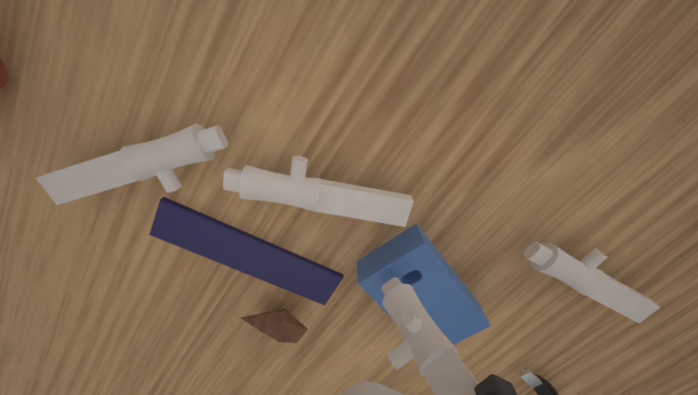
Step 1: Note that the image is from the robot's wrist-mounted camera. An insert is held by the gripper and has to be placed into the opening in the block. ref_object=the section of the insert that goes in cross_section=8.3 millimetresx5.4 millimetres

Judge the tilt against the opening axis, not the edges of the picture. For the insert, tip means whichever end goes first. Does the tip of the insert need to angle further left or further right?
Further right
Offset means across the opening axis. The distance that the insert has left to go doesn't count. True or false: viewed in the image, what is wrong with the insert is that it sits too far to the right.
False
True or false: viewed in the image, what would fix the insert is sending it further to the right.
True
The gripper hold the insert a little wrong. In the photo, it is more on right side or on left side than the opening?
Left side
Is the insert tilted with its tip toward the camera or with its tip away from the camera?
It's tilted 6° with its tip toward the camera.
